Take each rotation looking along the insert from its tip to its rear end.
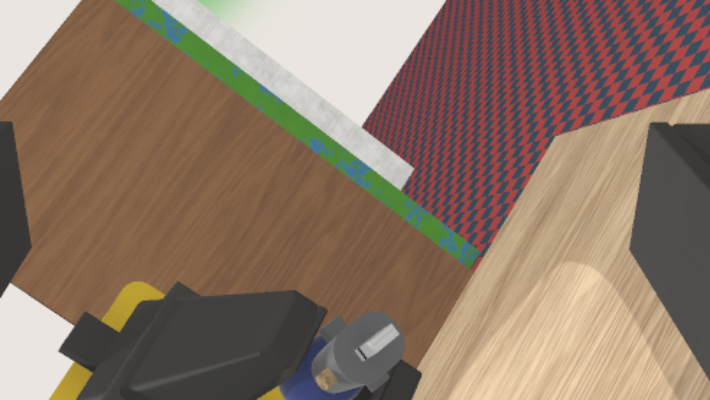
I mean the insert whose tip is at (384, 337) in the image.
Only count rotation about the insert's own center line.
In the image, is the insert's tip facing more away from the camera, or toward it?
toward
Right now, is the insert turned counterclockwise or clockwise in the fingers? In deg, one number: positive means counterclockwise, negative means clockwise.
-23
